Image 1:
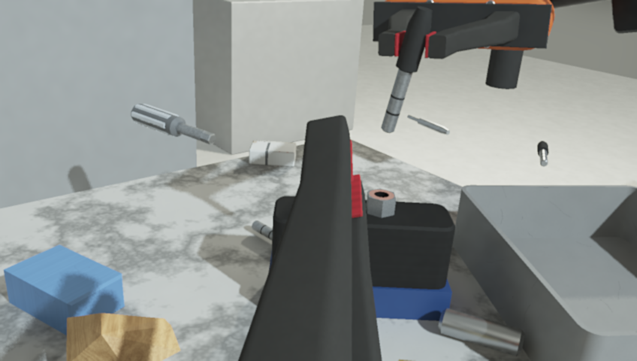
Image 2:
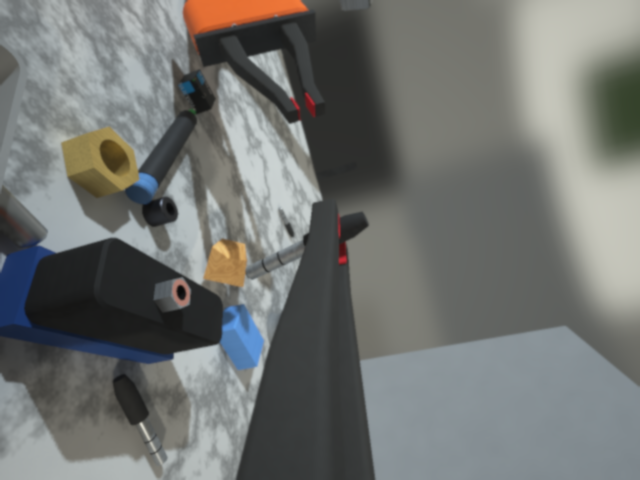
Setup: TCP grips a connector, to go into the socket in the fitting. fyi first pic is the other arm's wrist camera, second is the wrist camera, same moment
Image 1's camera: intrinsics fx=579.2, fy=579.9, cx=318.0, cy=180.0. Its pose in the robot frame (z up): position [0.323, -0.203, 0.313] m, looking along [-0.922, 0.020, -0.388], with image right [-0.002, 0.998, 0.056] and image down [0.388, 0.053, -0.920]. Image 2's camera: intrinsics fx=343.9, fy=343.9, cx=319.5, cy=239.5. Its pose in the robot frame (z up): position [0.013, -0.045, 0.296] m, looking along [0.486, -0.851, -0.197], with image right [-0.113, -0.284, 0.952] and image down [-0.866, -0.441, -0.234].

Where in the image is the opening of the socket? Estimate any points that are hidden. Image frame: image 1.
[381, 194]
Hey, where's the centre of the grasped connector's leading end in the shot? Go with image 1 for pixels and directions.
[387, 130]
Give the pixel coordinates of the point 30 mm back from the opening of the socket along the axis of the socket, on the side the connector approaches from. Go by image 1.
[388, 134]
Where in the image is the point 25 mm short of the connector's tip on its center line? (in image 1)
[403, 79]
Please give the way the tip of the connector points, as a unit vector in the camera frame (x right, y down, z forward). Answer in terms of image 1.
[-0.21, 0.84, 0.49]
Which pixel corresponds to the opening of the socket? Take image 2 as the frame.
[181, 292]
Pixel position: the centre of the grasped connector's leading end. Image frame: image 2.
[248, 273]
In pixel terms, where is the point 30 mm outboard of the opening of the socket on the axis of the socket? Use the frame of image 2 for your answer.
[243, 278]
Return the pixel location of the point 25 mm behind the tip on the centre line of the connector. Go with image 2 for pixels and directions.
[298, 250]
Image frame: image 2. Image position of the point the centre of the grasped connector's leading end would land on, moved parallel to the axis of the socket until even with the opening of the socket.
[182, 289]
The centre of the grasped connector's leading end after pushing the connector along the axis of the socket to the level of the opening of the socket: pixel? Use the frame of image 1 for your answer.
[380, 196]
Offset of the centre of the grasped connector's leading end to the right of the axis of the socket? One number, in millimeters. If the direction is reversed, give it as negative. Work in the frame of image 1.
-1
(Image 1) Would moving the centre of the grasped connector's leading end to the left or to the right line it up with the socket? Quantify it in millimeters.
1 mm right
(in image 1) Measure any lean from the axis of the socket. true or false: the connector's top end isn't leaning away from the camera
true
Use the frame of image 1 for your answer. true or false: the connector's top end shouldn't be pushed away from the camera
false
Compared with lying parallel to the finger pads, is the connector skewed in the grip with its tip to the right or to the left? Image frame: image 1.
left
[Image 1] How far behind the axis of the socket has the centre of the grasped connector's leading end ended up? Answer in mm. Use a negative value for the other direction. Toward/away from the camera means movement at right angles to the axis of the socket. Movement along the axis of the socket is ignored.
-2
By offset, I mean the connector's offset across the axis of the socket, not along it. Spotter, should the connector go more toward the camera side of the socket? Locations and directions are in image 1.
No
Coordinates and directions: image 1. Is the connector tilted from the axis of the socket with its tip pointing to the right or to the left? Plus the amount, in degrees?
10 degrees left
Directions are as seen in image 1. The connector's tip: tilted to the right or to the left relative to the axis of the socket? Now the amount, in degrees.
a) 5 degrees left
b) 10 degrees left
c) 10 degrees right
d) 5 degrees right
b
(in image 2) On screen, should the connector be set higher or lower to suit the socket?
lower
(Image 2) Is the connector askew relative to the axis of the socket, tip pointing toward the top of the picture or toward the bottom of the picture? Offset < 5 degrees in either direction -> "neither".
down
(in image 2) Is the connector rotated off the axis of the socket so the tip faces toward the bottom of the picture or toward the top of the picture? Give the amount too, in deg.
11 degrees down
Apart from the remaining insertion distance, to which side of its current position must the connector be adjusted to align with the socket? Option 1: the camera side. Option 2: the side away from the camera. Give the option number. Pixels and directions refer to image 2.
1
